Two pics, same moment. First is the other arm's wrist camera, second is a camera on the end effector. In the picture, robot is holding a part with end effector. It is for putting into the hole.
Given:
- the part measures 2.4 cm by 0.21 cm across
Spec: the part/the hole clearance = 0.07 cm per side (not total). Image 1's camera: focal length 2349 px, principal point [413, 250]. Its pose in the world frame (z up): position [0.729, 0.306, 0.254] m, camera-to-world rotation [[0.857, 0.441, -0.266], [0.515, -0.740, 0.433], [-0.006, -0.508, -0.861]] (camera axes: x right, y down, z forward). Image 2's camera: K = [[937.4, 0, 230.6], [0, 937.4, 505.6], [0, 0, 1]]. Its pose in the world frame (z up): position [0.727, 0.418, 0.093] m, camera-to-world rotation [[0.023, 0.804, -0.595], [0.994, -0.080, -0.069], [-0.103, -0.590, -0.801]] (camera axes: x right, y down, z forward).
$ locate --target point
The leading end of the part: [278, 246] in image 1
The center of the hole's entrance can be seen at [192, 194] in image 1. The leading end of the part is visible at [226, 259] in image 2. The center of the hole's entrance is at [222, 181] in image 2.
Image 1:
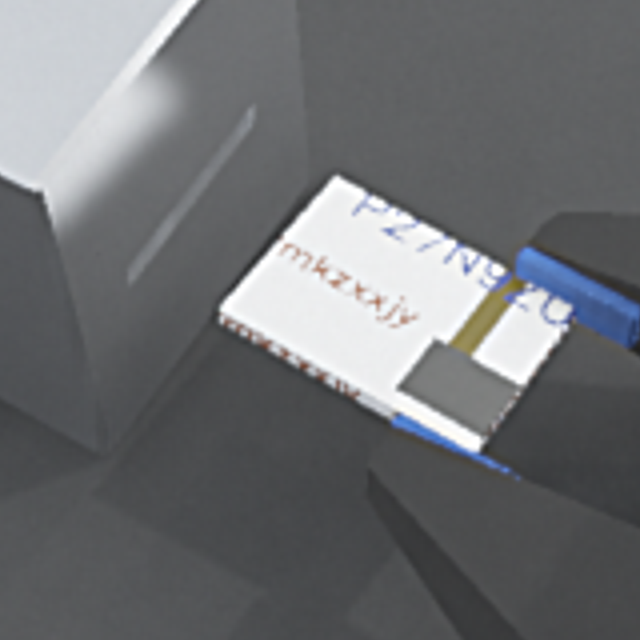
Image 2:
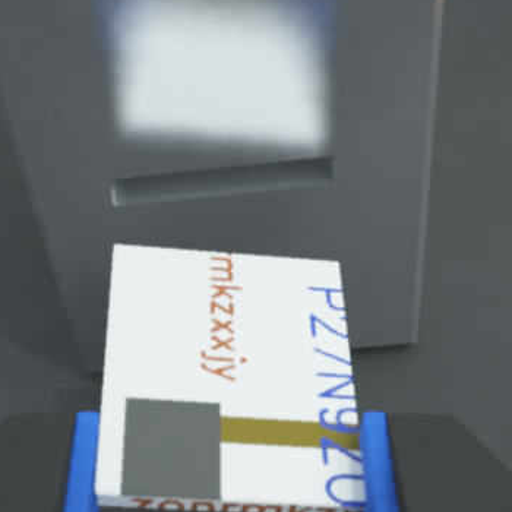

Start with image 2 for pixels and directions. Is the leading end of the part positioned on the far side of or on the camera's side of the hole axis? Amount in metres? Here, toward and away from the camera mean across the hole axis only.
far side, 0.002 m
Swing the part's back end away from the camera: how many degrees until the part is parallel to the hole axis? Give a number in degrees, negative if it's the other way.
-2
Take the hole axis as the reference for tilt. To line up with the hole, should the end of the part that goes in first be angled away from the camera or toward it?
away
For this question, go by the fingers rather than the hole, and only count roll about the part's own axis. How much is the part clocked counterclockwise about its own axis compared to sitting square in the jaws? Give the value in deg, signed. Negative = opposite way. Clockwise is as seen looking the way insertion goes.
-7
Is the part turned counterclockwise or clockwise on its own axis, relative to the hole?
clockwise
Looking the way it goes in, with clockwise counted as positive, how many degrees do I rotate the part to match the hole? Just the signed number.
-12
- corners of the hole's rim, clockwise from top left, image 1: [253, 104], [255, 121], [130, 286], [126, 270]
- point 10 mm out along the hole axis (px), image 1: [267, 233]
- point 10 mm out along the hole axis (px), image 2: [223, 237]
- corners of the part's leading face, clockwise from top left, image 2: [114, 243], [338, 261], [334, 275], [114, 258]
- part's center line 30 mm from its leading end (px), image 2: [231, 488]
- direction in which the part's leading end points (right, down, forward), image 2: [-0.02, -0.83, 0.56]
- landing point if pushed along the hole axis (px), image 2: [224, 196]
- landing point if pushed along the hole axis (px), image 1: [194, 202]
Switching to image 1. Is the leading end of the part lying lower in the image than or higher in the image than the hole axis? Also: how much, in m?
lower, 0.001 m
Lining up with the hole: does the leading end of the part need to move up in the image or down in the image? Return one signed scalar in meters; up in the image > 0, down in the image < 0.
0.001
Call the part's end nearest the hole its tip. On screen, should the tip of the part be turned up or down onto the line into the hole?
down
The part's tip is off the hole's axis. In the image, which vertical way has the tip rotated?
Up
